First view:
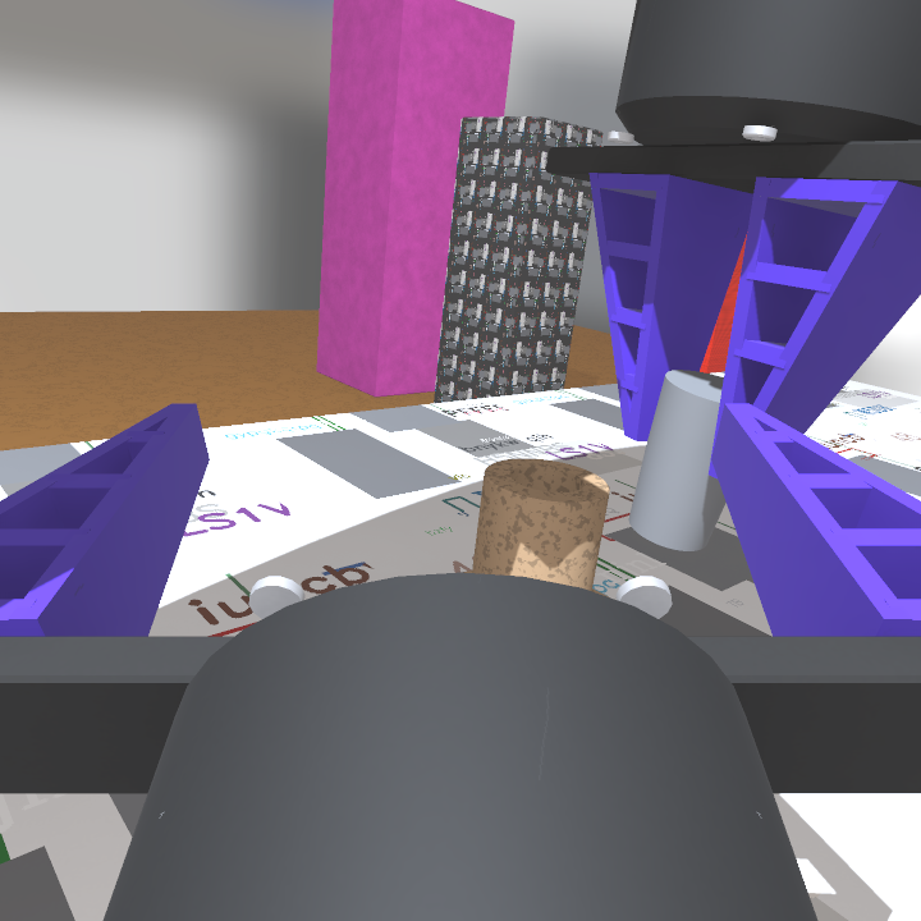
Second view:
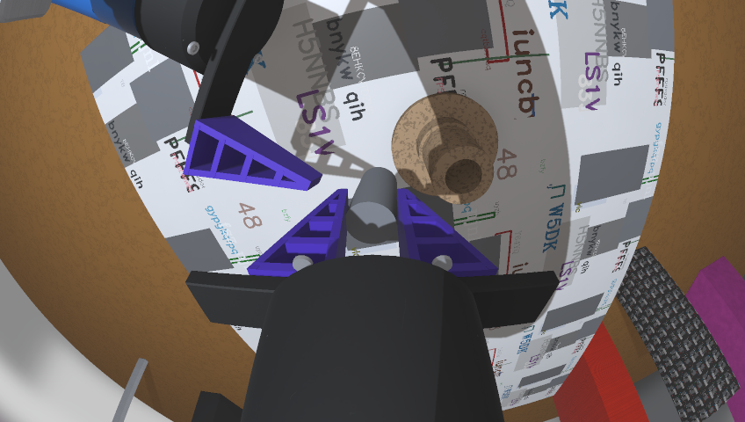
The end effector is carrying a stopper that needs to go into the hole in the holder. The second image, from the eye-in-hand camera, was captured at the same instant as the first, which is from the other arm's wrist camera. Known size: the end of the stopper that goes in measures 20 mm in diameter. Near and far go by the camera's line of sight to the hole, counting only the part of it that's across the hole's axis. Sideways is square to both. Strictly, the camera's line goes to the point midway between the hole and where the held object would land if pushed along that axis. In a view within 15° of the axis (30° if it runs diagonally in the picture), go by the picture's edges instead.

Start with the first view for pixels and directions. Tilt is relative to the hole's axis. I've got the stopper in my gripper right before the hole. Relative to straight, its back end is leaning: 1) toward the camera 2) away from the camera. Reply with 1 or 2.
1
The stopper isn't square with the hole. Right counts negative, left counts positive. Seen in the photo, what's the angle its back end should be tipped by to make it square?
5.7°
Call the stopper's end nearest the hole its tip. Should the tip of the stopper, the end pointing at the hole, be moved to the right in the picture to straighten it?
Yes
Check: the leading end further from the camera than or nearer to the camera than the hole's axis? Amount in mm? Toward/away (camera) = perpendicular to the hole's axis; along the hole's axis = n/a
Nearer, 32 mm
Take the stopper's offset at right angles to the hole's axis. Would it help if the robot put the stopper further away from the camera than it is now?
Yes
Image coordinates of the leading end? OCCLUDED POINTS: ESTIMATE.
(667, 529)
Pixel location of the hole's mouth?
(546, 478)
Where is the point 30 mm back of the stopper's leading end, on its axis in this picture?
(710, 405)
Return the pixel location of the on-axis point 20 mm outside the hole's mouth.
(557, 408)
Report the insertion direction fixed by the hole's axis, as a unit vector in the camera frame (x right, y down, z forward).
[-0.11, 0.94, 0.32]
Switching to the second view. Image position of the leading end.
(379, 183)
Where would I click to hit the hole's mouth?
(463, 176)
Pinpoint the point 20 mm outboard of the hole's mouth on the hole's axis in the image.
(474, 196)
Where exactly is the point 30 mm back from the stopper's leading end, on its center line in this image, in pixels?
(371, 218)
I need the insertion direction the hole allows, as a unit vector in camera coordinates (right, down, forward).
[0.00, -0.55, 0.84]
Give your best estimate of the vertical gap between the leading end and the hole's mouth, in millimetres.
4 mm
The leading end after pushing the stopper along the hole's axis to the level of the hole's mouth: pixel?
(378, 179)
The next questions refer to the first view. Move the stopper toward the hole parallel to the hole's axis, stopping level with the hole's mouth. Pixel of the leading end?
(664, 546)
